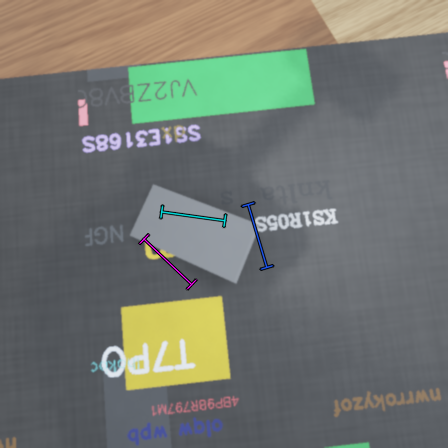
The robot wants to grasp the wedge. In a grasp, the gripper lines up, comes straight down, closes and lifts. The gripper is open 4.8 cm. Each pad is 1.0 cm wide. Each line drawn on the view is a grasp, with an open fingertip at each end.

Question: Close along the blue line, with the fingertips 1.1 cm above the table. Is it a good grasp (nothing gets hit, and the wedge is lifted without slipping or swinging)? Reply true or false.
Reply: false
